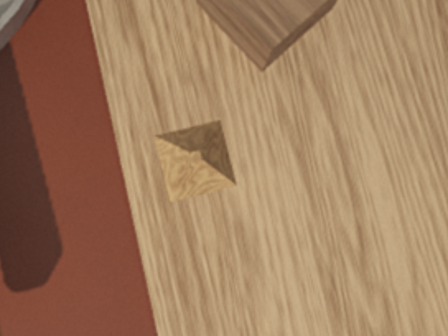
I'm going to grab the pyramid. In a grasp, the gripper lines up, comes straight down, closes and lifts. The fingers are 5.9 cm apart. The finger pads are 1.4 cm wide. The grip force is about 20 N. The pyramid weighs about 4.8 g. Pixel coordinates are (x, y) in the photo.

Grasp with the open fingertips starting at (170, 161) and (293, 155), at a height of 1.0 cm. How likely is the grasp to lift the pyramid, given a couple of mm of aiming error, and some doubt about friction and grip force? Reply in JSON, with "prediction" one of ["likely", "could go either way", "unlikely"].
{"prediction": "unlikely"}
